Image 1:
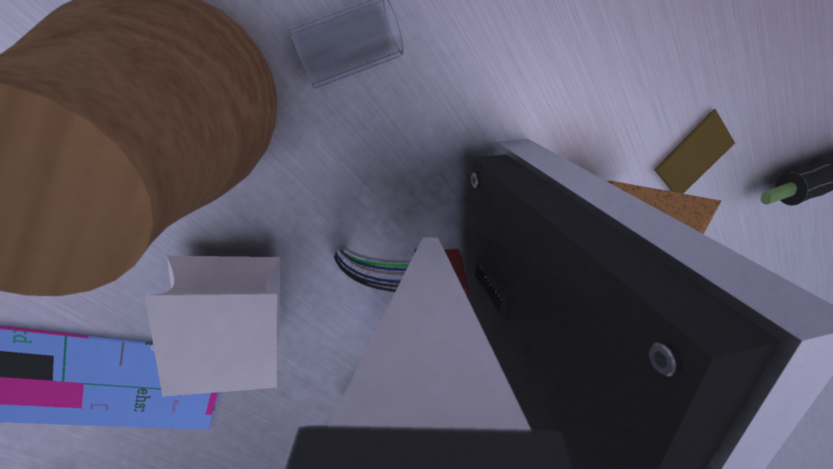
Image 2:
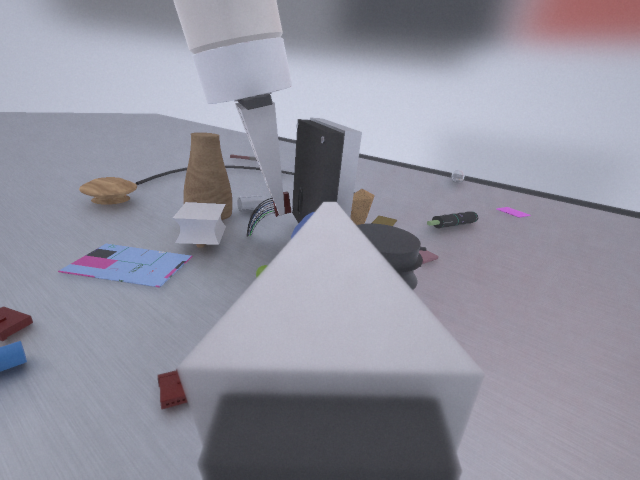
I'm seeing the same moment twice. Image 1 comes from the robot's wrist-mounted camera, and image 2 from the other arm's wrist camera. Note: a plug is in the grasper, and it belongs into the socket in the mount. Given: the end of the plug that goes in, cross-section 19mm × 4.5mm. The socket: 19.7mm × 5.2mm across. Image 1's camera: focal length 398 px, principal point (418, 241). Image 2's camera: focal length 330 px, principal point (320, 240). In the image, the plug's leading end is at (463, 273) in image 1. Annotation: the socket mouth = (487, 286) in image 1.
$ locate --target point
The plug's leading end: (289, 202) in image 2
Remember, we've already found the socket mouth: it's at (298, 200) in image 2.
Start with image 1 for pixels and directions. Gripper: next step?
Tilt the plug's tail end 6° toward the bottom of the picture and 10° to the near side, pivoting on its leading end. Roll it 5° counterclockwise, as seen from its tail end. Move the plug 5.3 mm toward the bottom of the picture. Then guide it straight in.
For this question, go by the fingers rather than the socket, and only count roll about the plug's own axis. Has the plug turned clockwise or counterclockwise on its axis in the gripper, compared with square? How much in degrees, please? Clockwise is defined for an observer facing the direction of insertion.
clockwise, 5°
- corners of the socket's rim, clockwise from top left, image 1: (476, 262), (501, 299), (500, 313), (475, 276)
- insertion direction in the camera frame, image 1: [0.97, -0.13, 0.21]
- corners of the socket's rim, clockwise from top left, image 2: (299, 188), (300, 190), (298, 212), (297, 210)
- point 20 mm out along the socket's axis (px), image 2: (276, 200)
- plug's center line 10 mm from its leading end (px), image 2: (278, 204)
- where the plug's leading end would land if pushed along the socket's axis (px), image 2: (297, 202)
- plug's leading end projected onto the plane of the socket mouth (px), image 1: (484, 269)
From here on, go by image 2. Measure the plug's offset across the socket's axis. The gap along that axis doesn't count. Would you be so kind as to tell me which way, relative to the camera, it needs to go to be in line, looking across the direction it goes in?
Toward the camera
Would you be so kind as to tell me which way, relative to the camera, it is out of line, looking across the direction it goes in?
Away from the camera
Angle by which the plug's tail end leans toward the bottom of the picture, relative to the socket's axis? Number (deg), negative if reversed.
11
